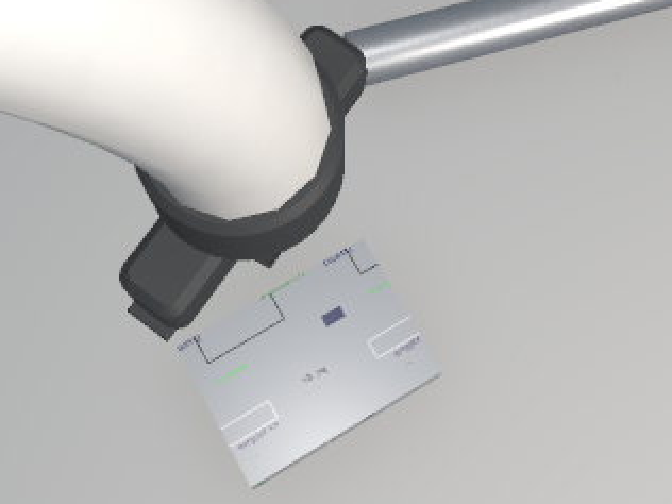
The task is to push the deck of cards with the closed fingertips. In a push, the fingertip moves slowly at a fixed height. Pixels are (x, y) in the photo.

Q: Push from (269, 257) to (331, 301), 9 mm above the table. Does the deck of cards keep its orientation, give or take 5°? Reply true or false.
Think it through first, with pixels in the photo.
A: In the photo, it goes mostly right.
The center of mass is at (309, 361).
The push's line passes above the center of mass.
Pushing right, above the center of mass, turns it clockwise.
Answer: false
